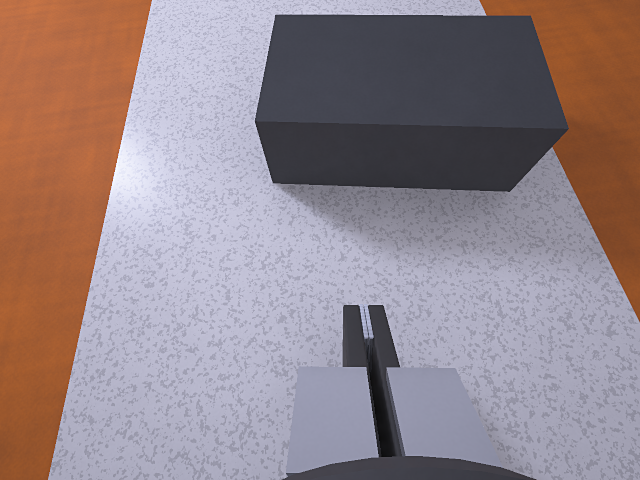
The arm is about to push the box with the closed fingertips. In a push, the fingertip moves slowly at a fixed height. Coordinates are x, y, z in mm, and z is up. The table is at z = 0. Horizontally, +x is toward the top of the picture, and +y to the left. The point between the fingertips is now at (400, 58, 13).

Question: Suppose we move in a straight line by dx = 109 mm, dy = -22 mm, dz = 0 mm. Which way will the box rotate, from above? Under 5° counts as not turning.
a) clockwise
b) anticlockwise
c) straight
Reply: c

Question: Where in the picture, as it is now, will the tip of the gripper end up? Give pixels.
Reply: (397, 88)

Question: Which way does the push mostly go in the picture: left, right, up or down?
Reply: up

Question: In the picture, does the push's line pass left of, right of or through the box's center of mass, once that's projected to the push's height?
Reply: Through it

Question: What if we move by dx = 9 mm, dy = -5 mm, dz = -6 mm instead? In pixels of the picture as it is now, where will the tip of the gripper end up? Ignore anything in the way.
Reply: (374, 308)

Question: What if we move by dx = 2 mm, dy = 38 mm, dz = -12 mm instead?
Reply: (252, 333)

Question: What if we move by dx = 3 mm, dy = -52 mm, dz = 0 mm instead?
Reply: (525, 321)

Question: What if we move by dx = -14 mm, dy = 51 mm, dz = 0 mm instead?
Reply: (196, 380)

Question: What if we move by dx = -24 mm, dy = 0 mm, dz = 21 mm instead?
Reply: (375, 427)

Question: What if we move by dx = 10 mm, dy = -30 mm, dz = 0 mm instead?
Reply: (450, 302)

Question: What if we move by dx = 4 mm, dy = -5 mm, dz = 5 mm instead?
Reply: (380, 319)
